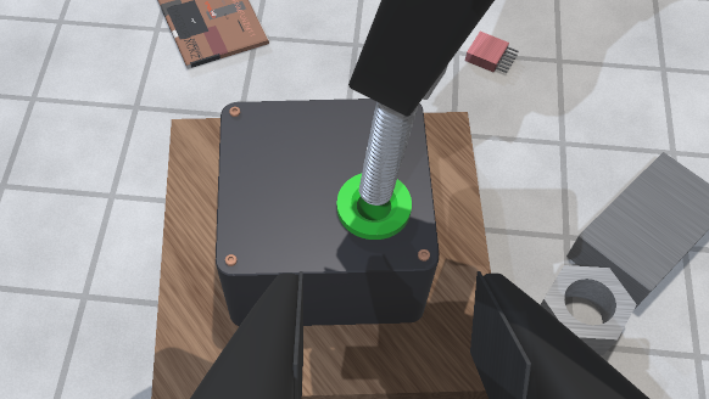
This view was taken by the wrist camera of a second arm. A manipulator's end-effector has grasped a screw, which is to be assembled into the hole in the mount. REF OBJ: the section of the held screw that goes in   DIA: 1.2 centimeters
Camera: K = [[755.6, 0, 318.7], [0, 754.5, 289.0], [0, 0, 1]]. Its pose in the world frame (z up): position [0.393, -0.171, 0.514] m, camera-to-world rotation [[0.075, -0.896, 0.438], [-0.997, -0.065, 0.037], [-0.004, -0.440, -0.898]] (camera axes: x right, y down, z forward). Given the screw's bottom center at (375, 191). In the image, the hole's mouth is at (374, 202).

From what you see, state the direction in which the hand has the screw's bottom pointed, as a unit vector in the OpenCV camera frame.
[-0.06, 0.41, 0.91]
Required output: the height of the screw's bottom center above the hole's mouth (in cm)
0.7 cm
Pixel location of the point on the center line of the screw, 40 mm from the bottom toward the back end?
(393, 118)
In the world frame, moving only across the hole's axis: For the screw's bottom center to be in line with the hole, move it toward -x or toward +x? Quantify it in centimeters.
0.0 cm
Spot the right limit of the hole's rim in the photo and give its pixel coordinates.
(391, 204)
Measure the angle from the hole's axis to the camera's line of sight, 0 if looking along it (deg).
32.9°
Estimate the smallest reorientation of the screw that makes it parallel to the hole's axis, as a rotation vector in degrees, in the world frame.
[-4, 2, 0]
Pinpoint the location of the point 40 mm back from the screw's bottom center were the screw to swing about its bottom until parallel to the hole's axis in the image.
(384, 115)
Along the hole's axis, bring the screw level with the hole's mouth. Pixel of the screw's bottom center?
(374, 202)
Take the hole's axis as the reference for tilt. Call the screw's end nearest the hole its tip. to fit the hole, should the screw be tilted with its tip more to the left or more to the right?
right
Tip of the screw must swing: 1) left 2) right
2
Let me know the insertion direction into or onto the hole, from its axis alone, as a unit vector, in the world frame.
[0.00, 0.00, -1.00]
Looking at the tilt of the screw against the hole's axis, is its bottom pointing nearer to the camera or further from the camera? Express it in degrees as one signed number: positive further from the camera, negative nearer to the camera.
+1.3
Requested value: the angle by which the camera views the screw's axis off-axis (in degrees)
32.7°
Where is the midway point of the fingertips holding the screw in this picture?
(397, 61)
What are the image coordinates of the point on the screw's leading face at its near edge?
(374, 205)
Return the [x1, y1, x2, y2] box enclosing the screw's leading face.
[359, 176, 392, 205]
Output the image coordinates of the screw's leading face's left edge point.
(359, 188)
